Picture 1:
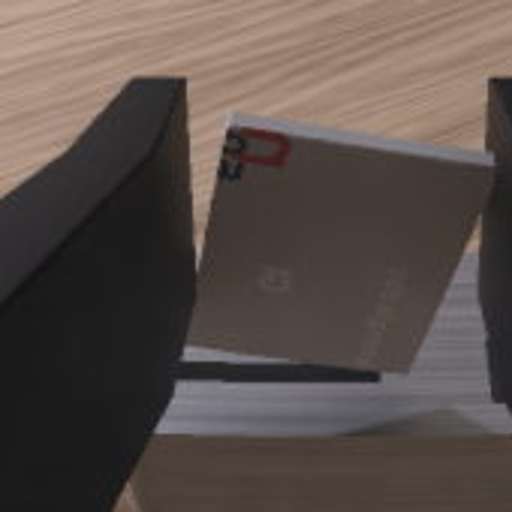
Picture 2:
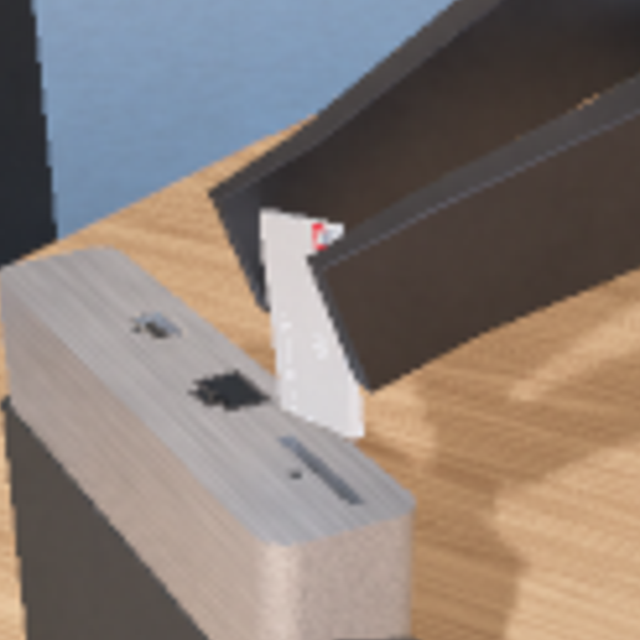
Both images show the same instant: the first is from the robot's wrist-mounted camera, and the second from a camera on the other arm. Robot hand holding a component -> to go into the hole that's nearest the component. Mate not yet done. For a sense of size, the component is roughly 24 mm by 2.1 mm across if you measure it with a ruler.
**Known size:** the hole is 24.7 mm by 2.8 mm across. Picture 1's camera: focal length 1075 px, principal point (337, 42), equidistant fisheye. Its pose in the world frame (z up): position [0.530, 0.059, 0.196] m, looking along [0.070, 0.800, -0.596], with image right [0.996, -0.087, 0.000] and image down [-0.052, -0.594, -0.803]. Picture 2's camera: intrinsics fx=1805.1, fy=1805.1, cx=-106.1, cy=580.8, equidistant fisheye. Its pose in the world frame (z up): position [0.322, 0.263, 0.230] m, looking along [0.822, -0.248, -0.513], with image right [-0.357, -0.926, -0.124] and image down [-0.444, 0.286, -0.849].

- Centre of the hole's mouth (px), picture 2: (320, 469)
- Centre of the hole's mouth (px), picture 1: (270, 372)

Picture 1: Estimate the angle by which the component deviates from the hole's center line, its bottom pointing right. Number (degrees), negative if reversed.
-12

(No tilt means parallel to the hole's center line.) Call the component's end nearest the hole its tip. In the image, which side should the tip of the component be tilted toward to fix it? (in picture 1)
Right
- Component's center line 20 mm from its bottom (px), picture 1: (337, 232)

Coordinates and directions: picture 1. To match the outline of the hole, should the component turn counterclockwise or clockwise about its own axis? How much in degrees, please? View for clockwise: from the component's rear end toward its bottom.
0°

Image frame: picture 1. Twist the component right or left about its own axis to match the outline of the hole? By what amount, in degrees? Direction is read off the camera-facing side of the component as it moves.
0°
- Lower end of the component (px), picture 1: (297, 354)
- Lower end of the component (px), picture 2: (321, 422)
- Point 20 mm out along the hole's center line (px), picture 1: (261, 254)
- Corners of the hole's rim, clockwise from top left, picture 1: (162, 360), (380, 363), (381, 382), (160, 379)
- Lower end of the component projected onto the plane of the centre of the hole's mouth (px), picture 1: (298, 387)

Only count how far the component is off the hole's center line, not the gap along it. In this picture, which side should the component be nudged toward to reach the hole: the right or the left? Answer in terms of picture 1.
It should be nudged toward the left.

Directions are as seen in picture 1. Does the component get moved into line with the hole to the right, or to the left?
left
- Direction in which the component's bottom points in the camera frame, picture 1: [-0.21, 0.78, 0.59]
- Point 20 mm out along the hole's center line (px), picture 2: (318, 350)
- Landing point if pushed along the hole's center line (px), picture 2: (321, 457)

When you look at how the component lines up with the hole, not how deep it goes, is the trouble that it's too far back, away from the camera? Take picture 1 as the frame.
No

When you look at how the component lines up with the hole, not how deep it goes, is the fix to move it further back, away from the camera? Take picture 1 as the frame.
Yes
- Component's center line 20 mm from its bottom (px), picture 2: (307, 295)

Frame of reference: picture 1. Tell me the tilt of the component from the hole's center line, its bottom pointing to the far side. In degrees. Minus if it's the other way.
2

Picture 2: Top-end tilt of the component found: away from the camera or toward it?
The top end is tilted 11° away from the camera.
